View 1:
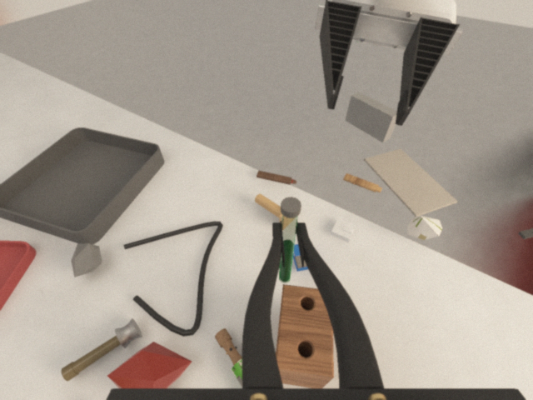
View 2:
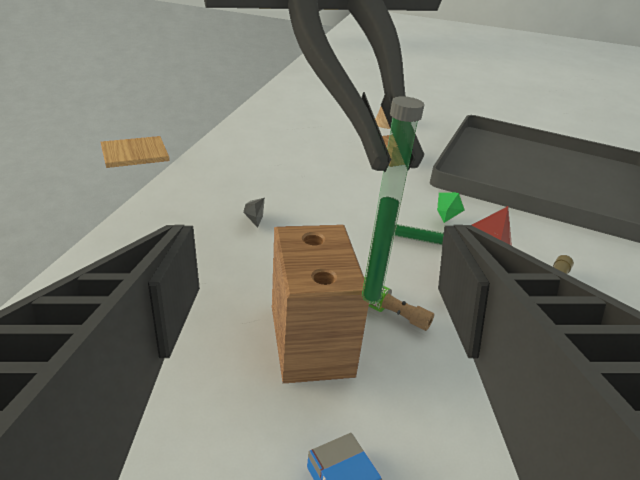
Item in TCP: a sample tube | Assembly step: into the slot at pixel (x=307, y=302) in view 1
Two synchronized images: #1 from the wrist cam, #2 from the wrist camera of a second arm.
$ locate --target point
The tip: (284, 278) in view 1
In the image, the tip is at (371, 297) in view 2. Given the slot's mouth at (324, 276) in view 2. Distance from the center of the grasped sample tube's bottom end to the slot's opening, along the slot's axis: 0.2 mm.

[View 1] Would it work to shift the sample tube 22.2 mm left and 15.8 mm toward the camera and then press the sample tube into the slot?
No. That move goes the wrong way. Shift the sample tube 22.2 mm right and 15.8 mm toward the camera. Then guide it straight in.
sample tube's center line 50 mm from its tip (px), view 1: (287, 247)
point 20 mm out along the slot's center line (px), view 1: (310, 292)
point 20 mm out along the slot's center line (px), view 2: (327, 244)
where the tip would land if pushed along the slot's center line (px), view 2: (371, 297)
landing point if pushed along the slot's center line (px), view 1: (284, 278)
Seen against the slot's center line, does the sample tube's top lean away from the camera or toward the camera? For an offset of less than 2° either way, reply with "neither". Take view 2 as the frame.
neither
